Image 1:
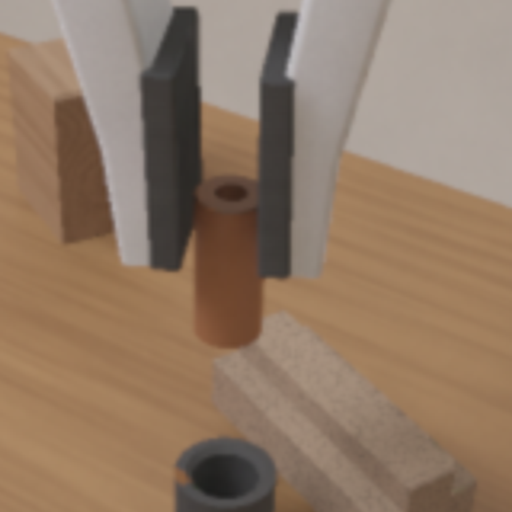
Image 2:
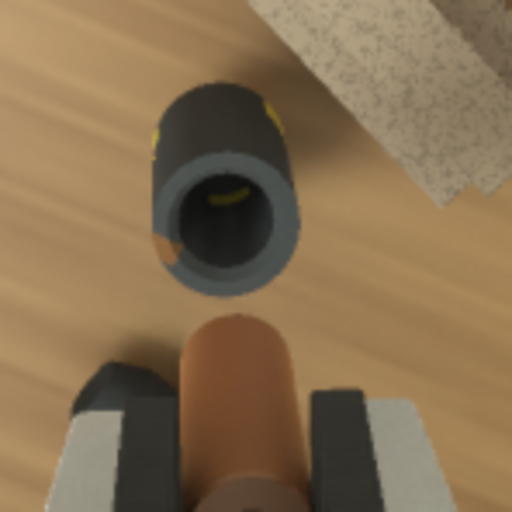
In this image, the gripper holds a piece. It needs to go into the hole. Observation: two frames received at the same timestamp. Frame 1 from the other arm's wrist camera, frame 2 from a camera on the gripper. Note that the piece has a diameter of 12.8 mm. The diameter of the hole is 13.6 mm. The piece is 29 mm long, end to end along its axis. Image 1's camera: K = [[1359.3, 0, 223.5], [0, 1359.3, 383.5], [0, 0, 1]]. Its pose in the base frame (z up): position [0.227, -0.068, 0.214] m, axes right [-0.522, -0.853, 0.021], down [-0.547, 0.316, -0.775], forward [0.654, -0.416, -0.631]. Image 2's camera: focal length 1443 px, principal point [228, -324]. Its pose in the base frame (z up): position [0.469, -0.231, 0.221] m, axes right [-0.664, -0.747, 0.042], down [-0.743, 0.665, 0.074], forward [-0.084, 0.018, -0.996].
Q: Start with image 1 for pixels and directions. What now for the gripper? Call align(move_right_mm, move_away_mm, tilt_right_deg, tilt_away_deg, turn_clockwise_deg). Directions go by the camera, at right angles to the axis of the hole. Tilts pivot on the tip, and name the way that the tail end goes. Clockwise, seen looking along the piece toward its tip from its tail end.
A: align(0.4, -0.1, 0, 0, 0)
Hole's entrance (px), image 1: [225, 471]
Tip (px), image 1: [227, 327]
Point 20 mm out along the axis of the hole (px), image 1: [227, 394]
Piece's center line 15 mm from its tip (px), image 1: [229, 260]
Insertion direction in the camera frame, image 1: [-0.02, 0.78, 0.63]
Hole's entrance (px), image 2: [226, 225]
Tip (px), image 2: [235, 368]
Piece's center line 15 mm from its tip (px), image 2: [242, 448]
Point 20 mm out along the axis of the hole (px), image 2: [232, 297]
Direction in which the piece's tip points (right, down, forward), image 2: [-0.04, -0.07, 1.00]
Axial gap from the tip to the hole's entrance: 36.0 mm
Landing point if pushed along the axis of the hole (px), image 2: [223, 225]
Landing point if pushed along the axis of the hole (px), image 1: [223, 470]
